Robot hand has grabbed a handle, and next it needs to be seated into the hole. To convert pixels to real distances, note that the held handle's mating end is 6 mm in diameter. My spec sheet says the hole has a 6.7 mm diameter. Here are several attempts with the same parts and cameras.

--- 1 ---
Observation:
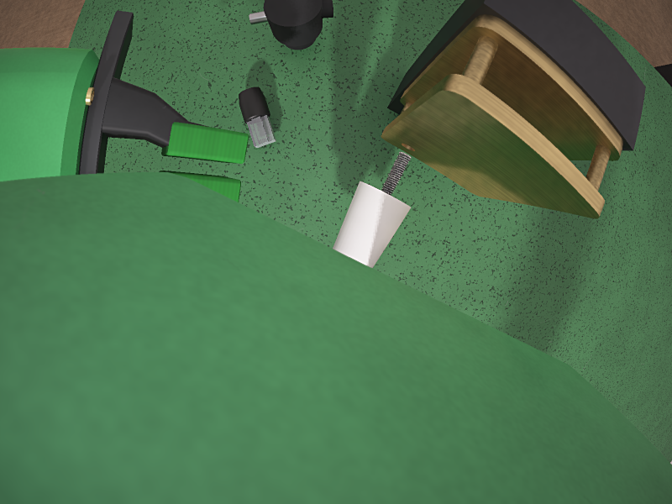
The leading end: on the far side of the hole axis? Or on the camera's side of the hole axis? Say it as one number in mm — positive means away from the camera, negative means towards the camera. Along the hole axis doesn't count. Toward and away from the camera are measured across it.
4.0

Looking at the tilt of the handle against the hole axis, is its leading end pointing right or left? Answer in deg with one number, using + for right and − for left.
-1
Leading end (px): [405, 154]
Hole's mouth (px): [408, 147]

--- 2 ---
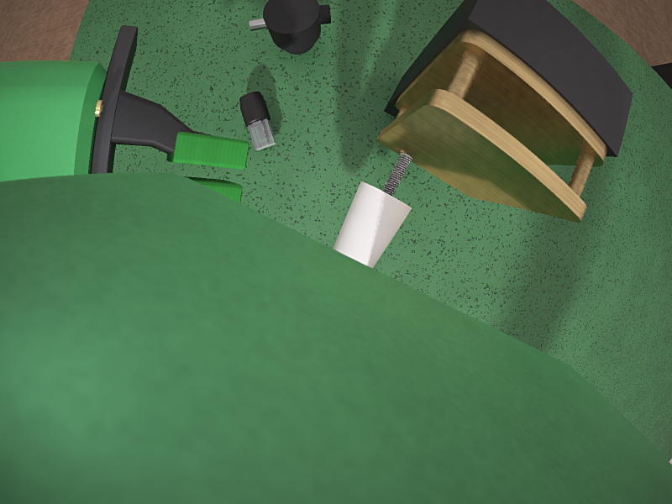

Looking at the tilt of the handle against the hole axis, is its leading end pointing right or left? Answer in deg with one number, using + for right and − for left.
0
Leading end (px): [406, 155]
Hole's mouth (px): [402, 151]

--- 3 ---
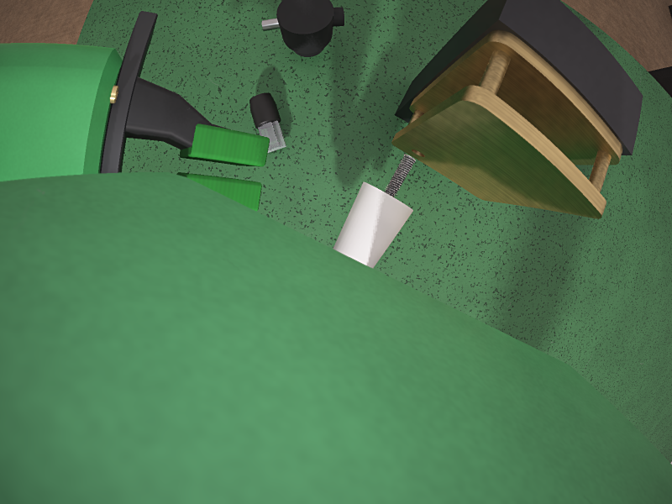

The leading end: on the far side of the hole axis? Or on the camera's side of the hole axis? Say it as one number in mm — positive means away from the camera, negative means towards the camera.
-1.2

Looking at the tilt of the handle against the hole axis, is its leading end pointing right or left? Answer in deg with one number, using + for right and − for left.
2
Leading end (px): [410, 157]
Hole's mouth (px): [418, 153]

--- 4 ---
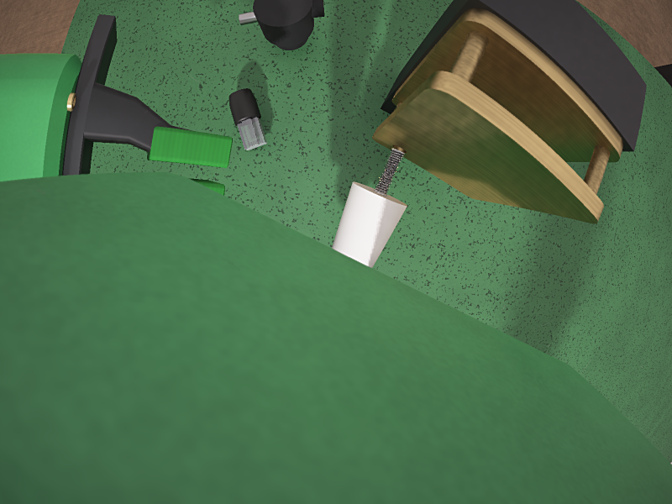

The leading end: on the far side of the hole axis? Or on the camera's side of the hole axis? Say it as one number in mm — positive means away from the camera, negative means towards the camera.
1.2

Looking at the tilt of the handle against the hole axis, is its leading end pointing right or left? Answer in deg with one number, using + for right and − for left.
-4
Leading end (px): [398, 150]
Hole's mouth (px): [399, 149]

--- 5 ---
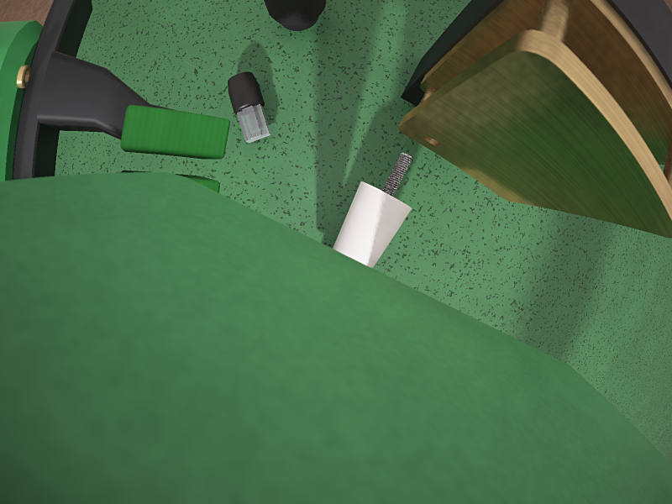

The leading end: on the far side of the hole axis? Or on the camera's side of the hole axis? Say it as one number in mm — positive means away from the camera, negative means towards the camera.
28.4

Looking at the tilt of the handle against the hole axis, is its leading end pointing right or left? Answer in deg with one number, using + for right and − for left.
0
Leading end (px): [406, 155]
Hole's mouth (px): [431, 141]

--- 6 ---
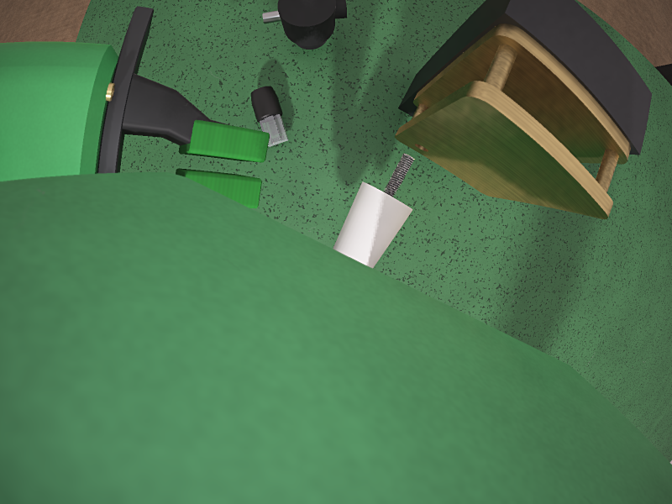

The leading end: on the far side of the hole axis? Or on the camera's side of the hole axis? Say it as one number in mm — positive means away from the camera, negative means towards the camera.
1.0

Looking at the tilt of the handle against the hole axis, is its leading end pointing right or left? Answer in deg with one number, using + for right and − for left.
1
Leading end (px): [408, 156]
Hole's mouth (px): [421, 147]

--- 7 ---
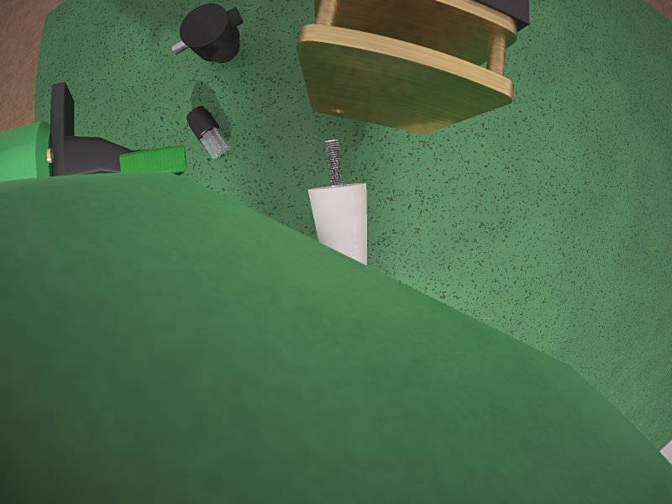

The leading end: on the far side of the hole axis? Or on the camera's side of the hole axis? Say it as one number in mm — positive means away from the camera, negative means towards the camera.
-6.0

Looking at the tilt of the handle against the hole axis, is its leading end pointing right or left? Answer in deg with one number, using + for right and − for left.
-17
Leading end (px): [331, 140]
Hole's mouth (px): [337, 110]

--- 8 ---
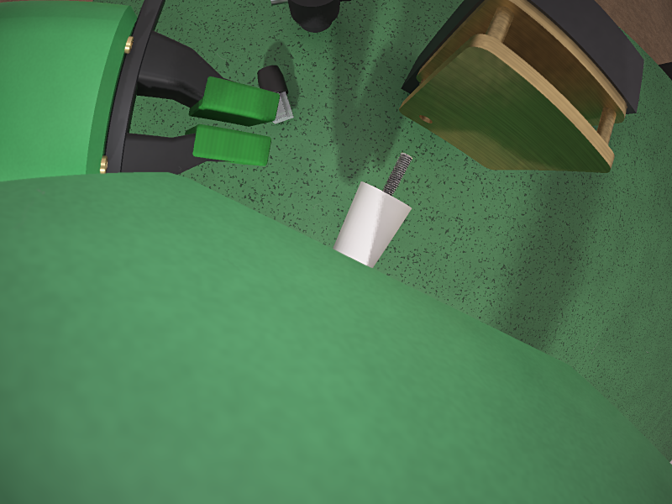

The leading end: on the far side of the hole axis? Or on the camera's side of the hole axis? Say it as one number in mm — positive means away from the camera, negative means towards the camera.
0.0

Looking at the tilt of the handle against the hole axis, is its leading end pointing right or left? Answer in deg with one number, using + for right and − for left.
0
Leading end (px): [406, 155]
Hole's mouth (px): [425, 119]
